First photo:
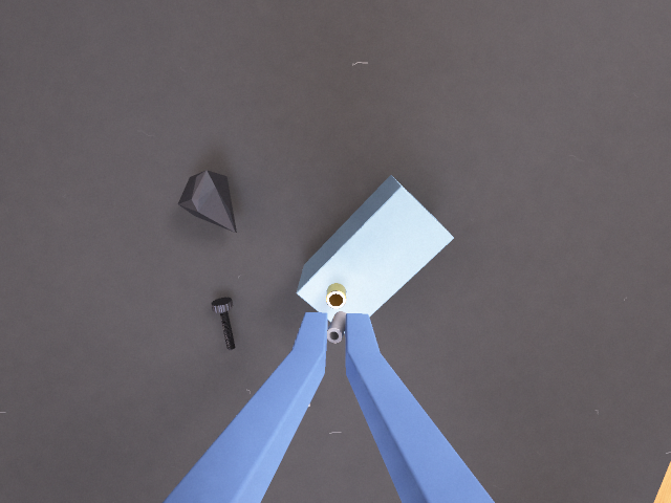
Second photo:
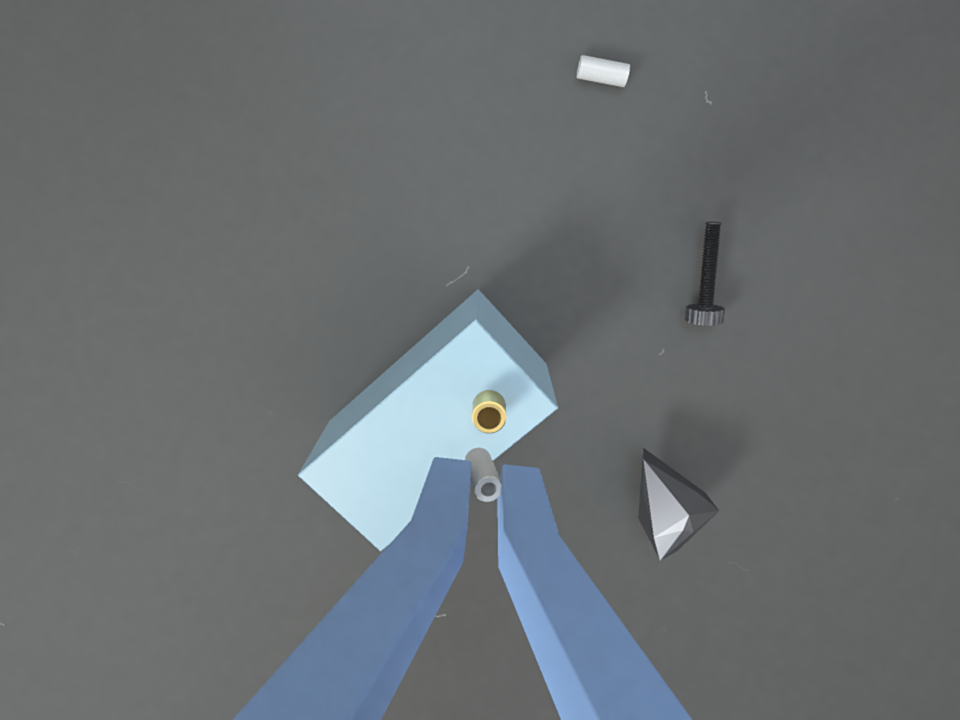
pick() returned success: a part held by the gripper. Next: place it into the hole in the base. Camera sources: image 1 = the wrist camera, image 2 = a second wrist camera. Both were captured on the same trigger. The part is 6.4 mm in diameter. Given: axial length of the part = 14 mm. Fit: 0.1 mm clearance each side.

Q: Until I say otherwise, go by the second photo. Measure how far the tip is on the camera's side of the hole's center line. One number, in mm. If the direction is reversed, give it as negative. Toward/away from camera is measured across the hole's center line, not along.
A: -1.8

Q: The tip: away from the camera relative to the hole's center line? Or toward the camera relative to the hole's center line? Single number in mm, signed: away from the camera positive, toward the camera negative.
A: 1.8

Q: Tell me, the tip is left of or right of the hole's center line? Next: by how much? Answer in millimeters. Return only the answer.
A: left, 2.7 mm

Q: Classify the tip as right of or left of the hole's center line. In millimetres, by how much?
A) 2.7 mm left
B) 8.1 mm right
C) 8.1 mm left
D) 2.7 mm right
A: A

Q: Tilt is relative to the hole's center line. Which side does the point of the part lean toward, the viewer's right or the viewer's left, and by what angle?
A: The viewer's left, 11°

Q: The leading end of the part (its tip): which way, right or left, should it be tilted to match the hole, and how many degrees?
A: Right, 11°

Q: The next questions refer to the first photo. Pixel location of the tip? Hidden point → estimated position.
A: (341, 318)

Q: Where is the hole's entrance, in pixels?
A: (336, 300)

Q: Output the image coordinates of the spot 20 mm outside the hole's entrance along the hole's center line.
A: (335, 320)

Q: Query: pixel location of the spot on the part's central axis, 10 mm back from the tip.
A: (336, 330)

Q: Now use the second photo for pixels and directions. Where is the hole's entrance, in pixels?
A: (489, 418)

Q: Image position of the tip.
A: (477, 459)

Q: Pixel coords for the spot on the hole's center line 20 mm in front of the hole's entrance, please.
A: (489, 450)

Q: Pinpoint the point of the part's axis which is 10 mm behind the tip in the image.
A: (485, 479)

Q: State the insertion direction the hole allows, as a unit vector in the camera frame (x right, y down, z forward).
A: [0.01, -0.30, 0.95]

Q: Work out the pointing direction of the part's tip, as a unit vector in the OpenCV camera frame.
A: [-0.18, -0.32, 0.93]

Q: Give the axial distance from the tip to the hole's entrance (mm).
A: 21.4 mm

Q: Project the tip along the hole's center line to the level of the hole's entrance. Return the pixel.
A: (478, 424)

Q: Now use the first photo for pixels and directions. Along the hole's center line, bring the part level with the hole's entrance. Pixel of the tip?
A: (341, 296)

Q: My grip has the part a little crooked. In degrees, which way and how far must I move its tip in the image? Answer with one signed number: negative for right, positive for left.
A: 11°

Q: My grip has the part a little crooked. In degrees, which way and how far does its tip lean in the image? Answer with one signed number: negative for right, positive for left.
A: -11°

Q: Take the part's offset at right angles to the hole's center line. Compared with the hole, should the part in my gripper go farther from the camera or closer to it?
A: It should go farther from the camera.

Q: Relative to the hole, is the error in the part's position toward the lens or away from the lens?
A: Toward the lens
